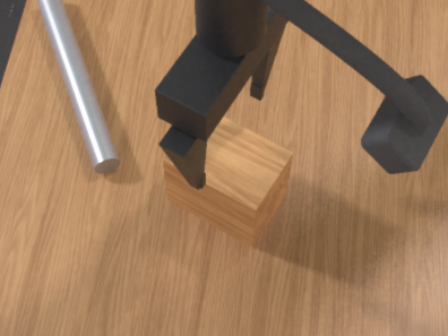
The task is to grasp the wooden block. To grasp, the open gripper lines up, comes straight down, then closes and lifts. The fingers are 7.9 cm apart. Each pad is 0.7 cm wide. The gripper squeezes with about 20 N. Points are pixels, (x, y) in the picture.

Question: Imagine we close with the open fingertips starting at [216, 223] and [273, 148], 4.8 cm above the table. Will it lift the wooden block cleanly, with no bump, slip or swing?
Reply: Yes
